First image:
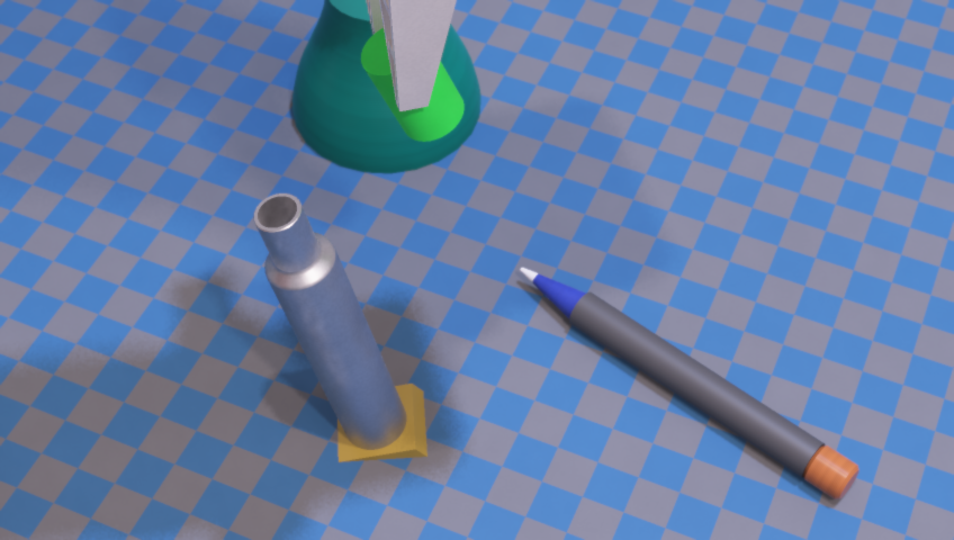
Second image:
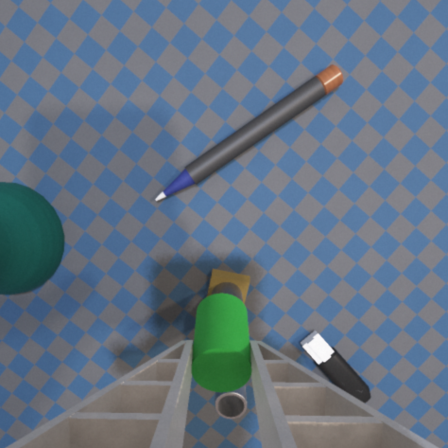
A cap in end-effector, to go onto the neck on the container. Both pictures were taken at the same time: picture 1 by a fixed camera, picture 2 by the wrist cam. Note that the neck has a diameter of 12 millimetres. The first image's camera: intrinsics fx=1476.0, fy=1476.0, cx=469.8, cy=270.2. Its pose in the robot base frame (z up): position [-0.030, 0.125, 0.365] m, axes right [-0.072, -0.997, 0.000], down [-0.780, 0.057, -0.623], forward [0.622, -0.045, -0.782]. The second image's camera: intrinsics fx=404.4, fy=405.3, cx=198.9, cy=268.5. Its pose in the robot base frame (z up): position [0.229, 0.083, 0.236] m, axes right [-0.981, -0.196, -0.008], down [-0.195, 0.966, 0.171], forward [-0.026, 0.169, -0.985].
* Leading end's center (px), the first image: (433, 115)
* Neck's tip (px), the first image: (277, 211)
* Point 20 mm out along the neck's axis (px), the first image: (251, 156)
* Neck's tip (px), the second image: (230, 406)
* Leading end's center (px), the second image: (221, 313)
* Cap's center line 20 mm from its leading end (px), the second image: (221, 359)
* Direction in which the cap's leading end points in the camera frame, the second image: [0.05, -0.51, 0.86]
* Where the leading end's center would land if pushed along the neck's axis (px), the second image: (221, 300)
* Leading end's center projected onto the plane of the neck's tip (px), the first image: (442, 142)
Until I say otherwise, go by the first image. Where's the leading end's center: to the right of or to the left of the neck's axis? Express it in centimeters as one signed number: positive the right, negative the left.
4.30
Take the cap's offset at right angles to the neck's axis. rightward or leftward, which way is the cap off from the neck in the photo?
rightward
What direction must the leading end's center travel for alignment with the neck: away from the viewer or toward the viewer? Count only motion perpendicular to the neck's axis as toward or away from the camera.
Toward
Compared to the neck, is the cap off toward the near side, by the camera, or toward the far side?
Toward the far side, 2.0 mm.
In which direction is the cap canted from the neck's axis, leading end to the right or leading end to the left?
Right
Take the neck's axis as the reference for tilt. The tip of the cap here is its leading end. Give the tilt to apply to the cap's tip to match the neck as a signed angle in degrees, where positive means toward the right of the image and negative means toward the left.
-10.0°
